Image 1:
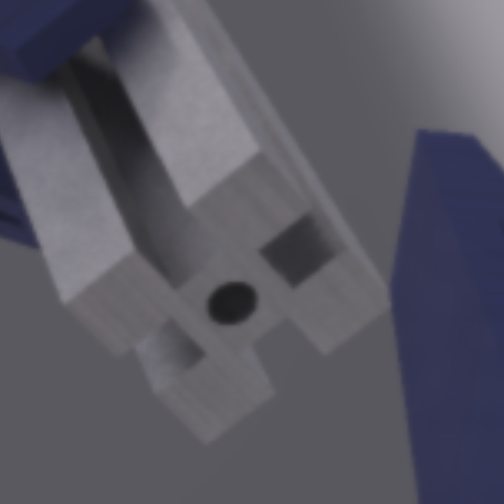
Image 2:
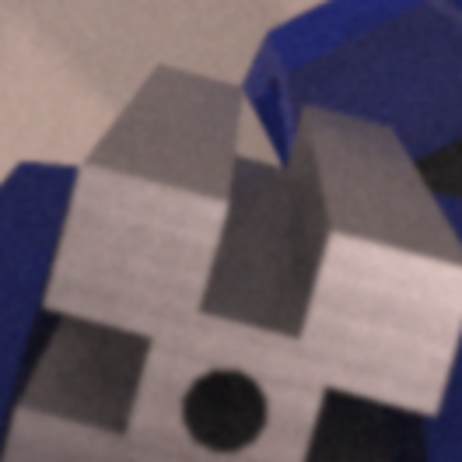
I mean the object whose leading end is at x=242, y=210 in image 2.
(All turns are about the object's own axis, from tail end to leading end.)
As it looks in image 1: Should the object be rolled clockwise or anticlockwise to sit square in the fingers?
clockwise
